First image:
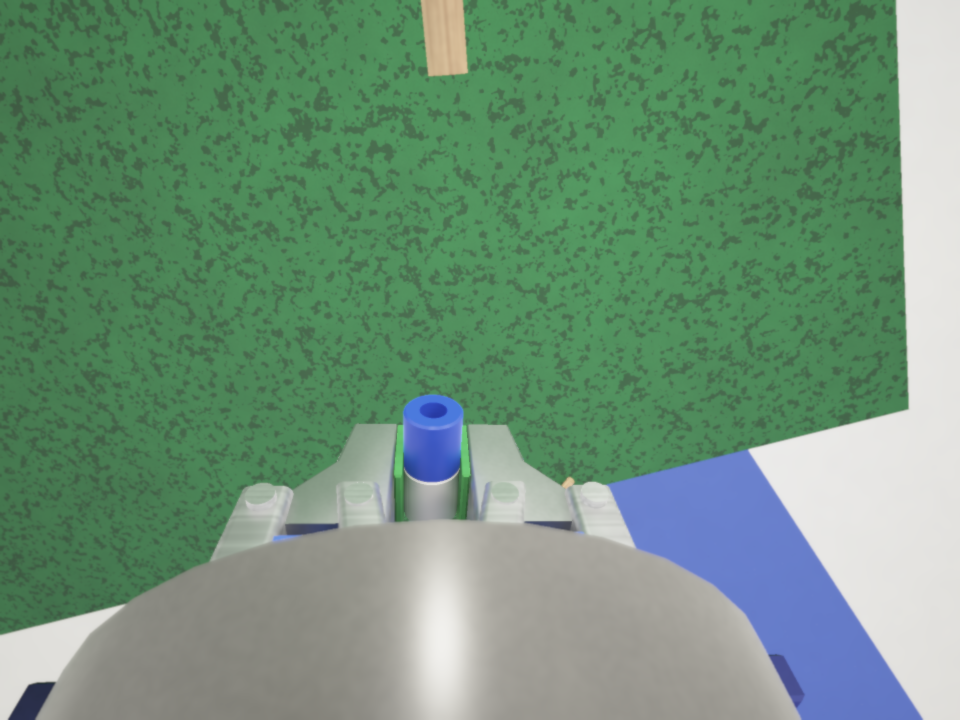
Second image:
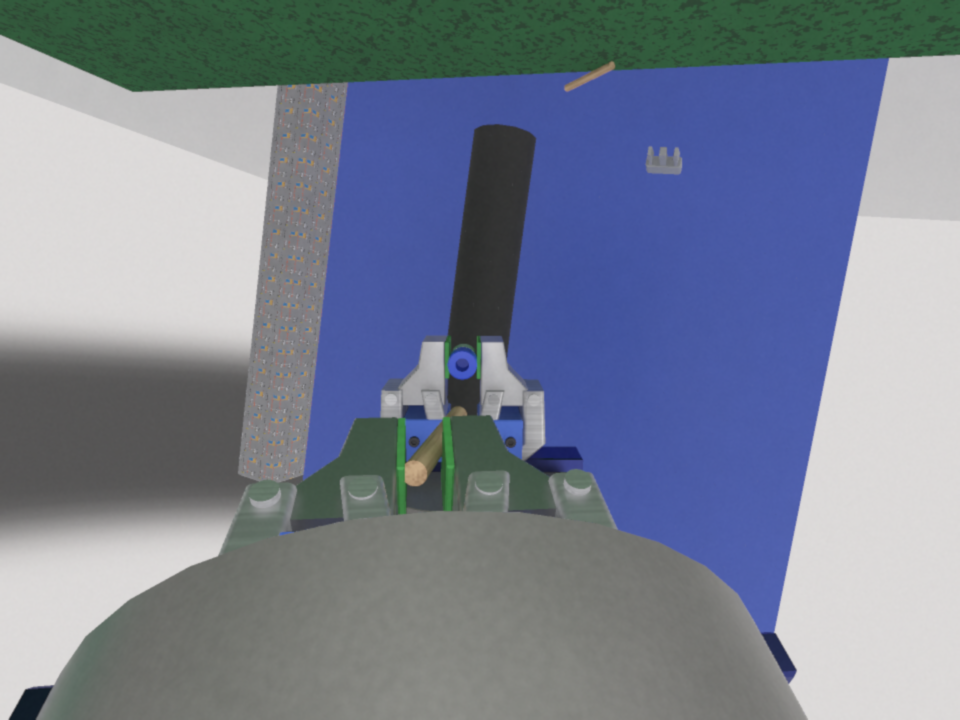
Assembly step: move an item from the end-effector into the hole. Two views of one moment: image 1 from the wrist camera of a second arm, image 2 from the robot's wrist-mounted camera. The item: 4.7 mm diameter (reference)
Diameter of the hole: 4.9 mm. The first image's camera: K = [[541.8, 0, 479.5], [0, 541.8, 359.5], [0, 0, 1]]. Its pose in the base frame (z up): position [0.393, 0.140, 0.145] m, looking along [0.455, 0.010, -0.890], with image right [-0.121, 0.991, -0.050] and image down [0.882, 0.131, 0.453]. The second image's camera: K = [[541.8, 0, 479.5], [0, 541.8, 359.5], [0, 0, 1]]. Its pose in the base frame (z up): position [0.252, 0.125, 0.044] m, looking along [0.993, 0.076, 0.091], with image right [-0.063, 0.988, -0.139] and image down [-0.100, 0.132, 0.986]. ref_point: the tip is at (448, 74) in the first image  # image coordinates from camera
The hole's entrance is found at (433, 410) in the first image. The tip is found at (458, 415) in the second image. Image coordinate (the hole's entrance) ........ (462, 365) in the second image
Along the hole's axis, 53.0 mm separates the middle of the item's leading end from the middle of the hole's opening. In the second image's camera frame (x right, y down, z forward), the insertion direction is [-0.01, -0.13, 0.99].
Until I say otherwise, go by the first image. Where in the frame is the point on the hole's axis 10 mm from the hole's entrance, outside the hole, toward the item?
(435, 361)

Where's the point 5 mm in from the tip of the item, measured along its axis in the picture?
(444, 25)

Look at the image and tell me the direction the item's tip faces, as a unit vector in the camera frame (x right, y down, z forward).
[0.07, 0.87, 0.49]

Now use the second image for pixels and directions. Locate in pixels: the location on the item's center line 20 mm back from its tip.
(443, 434)

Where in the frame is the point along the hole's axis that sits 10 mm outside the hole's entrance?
(461, 369)

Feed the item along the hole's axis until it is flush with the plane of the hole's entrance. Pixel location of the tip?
(463, 380)

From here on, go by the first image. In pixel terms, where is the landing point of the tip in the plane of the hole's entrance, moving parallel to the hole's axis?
(435, 429)

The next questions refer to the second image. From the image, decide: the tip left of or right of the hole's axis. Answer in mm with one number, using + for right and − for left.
0

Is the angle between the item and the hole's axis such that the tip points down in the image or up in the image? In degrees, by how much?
1° down

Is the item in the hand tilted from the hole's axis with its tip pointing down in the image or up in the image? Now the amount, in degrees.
1° down

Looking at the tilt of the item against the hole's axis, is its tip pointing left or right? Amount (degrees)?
8° right

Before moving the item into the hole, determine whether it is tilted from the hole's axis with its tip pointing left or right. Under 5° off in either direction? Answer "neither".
right

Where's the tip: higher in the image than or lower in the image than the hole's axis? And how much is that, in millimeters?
6 mm lower
